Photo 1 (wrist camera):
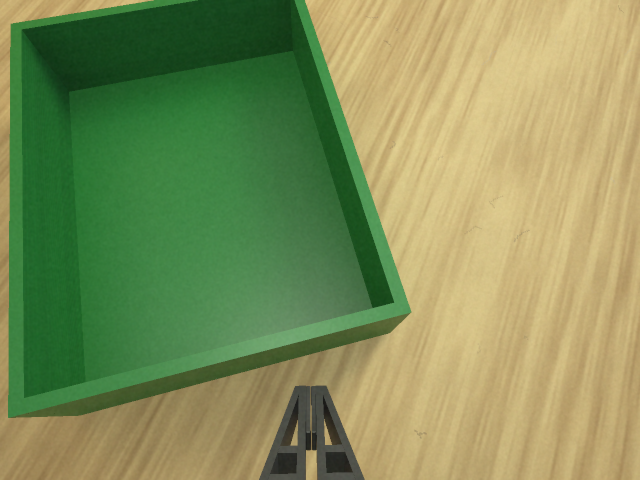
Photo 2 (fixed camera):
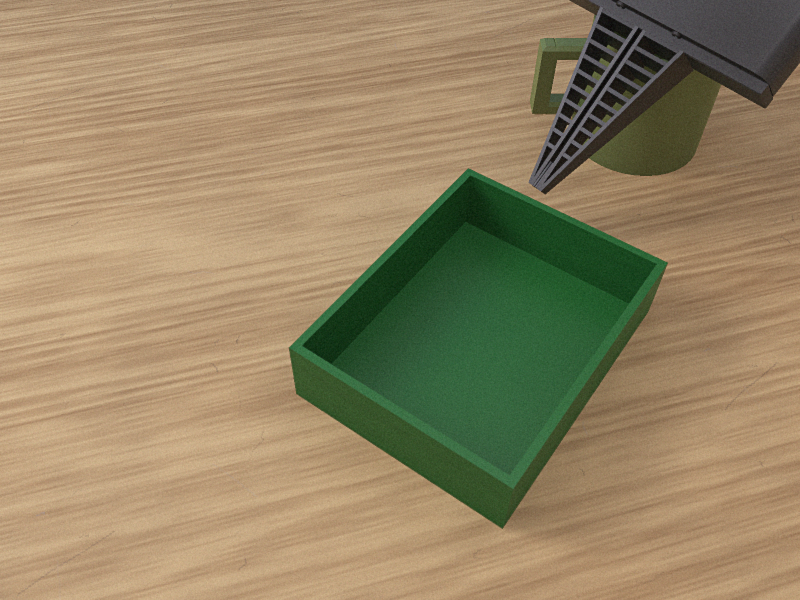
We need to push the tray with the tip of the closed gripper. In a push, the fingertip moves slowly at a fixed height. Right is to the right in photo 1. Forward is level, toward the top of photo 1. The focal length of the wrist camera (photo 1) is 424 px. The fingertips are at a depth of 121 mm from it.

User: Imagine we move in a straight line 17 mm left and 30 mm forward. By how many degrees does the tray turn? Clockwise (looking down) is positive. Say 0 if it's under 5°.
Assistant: 0

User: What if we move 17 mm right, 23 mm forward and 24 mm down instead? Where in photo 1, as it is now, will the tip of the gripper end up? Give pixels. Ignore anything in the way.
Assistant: (359, 328)
